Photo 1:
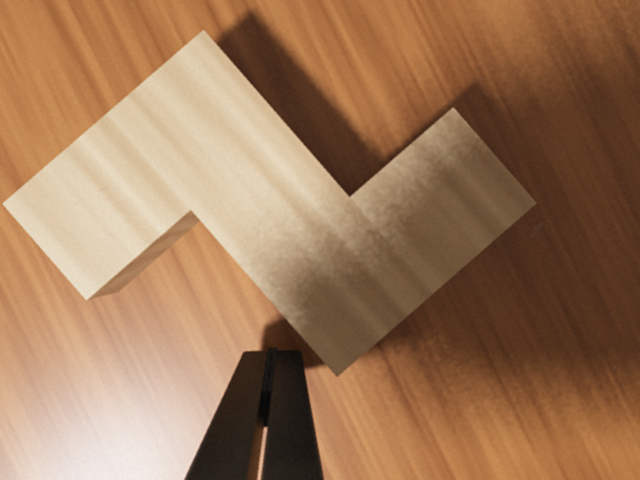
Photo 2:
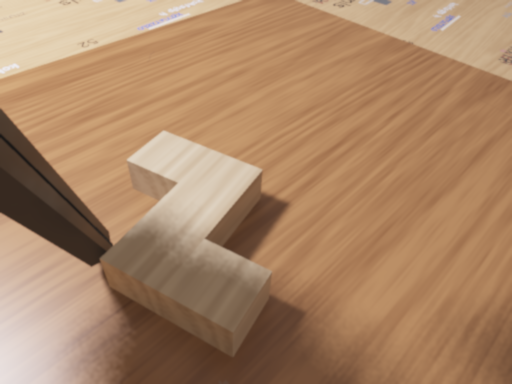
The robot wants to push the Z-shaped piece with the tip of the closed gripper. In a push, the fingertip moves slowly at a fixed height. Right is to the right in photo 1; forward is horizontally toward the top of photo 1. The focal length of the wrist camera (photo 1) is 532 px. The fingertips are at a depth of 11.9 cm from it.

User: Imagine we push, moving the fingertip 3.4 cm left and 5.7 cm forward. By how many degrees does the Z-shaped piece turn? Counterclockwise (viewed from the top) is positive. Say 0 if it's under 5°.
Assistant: -34

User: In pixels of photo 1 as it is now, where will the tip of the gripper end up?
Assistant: (121, 107)

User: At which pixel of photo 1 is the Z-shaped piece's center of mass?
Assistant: (273, 206)
